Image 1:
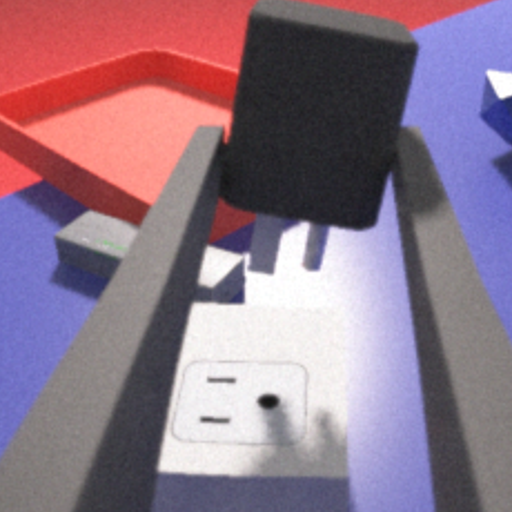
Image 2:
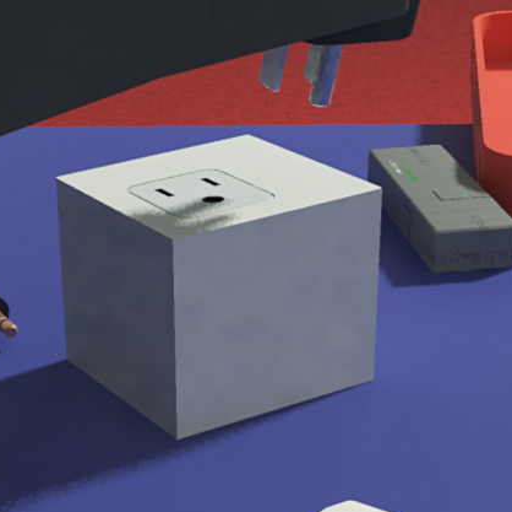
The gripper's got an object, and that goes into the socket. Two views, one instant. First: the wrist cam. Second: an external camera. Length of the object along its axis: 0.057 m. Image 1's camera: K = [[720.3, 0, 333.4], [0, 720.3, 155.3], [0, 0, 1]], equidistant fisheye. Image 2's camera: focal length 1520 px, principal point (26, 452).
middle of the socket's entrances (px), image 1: (241, 400)
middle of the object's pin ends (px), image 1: (285, 264)
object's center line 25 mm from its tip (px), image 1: (305, 162)
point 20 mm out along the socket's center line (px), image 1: (234, 330)
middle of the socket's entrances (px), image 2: (199, 192)
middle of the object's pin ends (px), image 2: (303, 93)
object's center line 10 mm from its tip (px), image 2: (313, 51)
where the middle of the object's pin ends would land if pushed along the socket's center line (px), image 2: (301, 183)
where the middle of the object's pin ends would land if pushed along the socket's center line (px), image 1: (287, 336)
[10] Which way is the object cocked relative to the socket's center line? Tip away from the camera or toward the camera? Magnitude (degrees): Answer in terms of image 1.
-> 5° toward
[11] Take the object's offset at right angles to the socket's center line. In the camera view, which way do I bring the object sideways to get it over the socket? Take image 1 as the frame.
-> To the left
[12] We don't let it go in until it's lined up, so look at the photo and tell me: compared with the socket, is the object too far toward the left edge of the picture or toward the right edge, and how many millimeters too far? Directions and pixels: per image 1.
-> Toward the right edge, 11.5 mm
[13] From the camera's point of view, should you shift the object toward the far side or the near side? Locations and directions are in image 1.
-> The near side
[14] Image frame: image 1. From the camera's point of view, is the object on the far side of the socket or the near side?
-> The far side
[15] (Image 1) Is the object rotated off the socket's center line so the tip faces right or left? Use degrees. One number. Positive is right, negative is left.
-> -12
